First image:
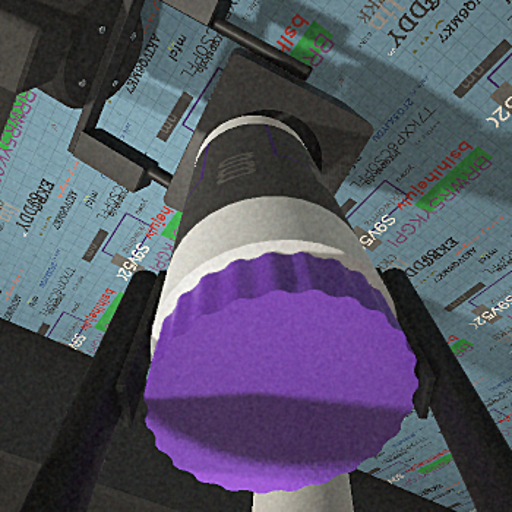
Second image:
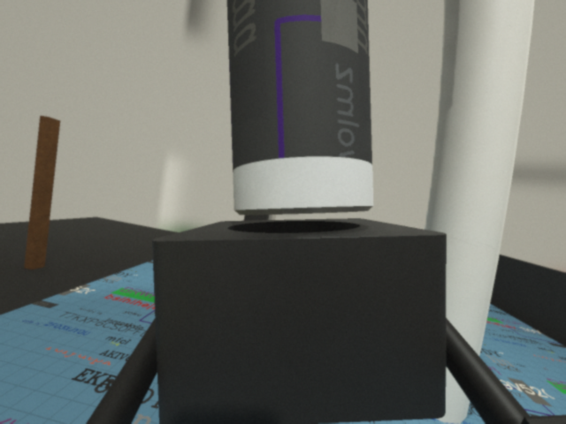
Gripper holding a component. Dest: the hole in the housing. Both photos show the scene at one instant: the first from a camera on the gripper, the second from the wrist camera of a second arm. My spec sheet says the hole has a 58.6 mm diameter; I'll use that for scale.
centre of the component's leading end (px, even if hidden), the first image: (253, 169)
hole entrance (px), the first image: (267, 164)
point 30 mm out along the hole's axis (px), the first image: (270, 187)
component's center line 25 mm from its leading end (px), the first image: (255, 189)
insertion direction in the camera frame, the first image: [-0.07, -0.34, 0.94]
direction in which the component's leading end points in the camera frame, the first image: [-0.10, -0.34, 0.94]
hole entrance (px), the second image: (293, 225)
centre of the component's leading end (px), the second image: (302, 212)
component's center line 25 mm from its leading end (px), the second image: (300, 154)
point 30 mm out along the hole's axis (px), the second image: (292, 159)
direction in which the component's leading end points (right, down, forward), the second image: [0.03, 1.00, 0.01]
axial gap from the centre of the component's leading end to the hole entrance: 5.9 mm
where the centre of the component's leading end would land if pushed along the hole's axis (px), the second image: (302, 226)
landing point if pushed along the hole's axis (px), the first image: (252, 165)
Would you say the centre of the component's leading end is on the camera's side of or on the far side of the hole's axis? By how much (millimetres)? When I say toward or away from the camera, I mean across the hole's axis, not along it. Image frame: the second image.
camera's side, 6.1 mm
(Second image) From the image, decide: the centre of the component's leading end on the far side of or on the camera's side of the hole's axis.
camera's side
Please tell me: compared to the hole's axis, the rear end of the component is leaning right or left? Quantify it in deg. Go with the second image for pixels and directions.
left, 1 deg
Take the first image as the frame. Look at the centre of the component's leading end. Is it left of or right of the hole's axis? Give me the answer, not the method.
left
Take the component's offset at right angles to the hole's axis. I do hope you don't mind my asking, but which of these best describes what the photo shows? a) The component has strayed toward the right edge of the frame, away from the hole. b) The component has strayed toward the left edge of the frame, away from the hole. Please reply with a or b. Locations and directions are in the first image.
b
